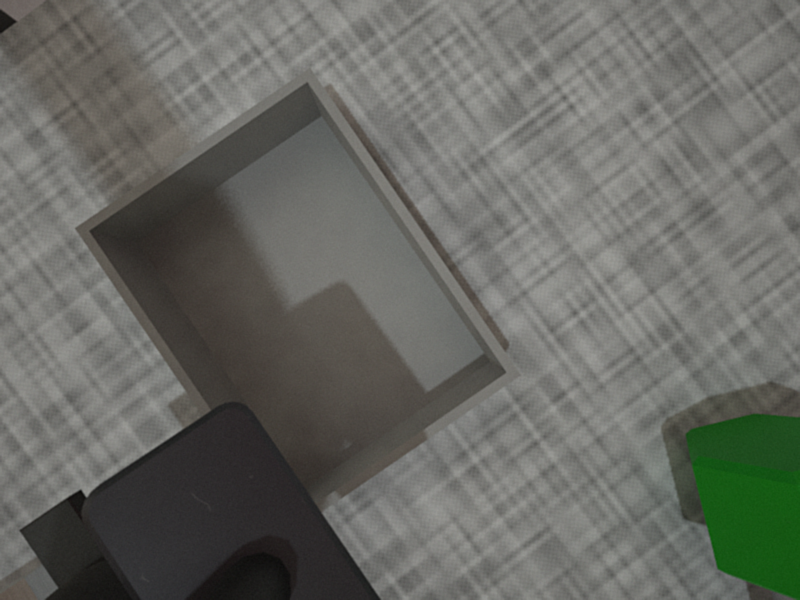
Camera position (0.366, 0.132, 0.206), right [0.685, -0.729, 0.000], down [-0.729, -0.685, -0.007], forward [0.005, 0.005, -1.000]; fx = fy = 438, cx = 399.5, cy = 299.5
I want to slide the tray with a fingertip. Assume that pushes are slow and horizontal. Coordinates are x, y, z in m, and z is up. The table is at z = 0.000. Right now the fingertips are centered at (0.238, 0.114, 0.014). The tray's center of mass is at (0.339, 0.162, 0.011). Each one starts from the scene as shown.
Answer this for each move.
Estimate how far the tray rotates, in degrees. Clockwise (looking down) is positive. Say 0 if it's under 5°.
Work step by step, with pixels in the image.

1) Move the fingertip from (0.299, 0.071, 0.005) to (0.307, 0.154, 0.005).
Center of mass: (309, 301)
Path: (396, 502) to (277, 365)
Looking along the push, its line passes 0.031 m left of the center of mass.
Pushing on the left turns it clockwise.
Answer: 19

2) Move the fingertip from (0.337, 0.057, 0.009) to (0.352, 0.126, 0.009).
Center of mass: (309, 301)
Path: (477, 465) to (388, 335)
Looking along the push, its line passes 0.020 m right of the center of mass.
Pushing on the right turns it counterclockwise.
Answer: -8

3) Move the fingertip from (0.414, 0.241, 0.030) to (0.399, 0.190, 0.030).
Center of mass: (309, 301)
Path: (285, 31) to (351, 145)
Looking along the push, its line passes 0.049 m left of the center of mass.
Pushing on the left turns it clockwise.
Answer: 12

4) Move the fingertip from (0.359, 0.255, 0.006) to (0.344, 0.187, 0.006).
Center of mass: (309, 301)
Path: (194, 130) to (279, 254)
The line of the push goes through the center of mass.
That leaves almost no lever to turn it.
Answer: 0

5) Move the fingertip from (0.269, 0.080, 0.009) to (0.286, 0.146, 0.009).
Center of mass: (309, 301)
Path: (336, 541) to (255, 413)
Looking along the push, its line passes 0.048 m left of the center of mass.
Pushing on the left turns it clockwise.
Answer: 19
